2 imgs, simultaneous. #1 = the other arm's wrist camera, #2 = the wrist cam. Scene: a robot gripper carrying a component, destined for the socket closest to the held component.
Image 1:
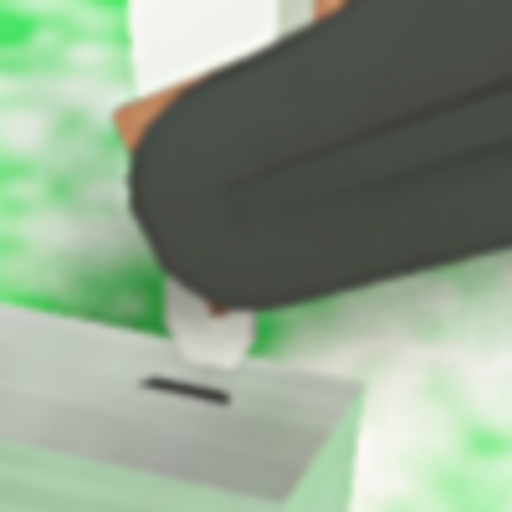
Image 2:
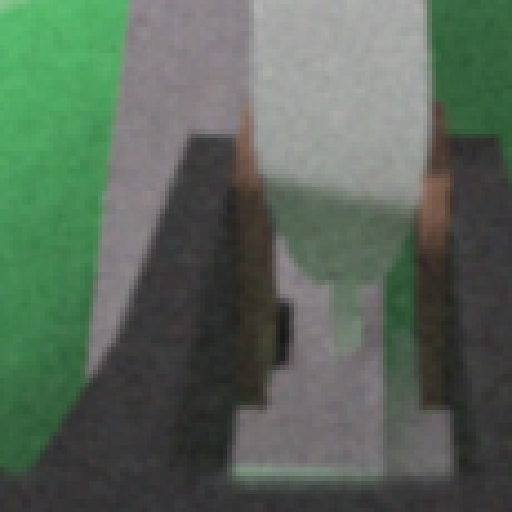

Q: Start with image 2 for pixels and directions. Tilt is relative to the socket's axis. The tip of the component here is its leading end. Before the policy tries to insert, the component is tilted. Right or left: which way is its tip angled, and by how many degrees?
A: Right, 3.6 degrees

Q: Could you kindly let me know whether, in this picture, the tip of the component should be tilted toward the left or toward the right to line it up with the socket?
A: The tip should be tilted toward the left.

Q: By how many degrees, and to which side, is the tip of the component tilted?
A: 3.6° to the right

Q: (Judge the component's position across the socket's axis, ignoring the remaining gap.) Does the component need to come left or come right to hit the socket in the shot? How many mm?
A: Left, 6.2 mm

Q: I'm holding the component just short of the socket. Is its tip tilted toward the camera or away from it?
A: Toward the camera.

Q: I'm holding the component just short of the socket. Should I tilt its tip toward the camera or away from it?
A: Away from the camera.

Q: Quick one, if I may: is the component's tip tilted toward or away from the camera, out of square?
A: Toward
